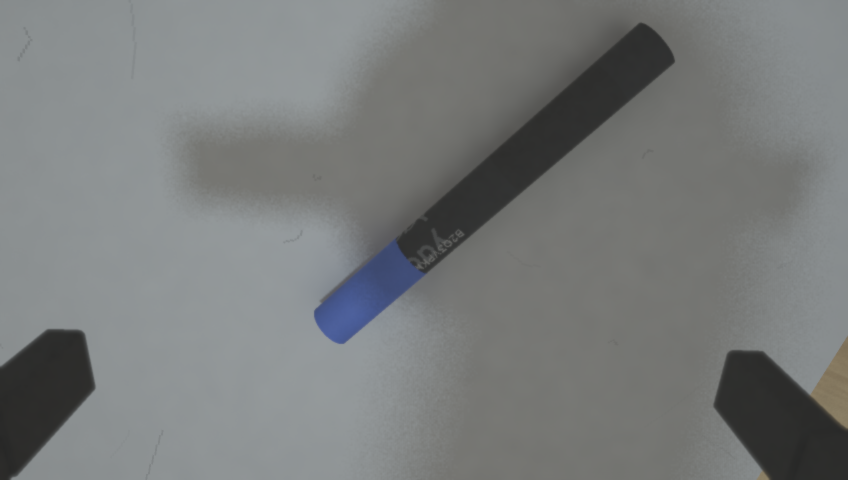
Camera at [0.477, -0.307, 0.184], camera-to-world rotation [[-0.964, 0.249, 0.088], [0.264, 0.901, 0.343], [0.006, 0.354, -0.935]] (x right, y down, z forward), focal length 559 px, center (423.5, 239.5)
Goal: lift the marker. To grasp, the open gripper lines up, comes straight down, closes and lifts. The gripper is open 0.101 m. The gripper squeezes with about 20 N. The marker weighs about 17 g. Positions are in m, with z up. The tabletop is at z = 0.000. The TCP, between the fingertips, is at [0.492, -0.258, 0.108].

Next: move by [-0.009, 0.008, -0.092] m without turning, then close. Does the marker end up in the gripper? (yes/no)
no

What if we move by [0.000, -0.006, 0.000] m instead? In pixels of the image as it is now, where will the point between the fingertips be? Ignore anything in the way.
[398, 338]

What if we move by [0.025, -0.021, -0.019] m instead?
[248, 248]
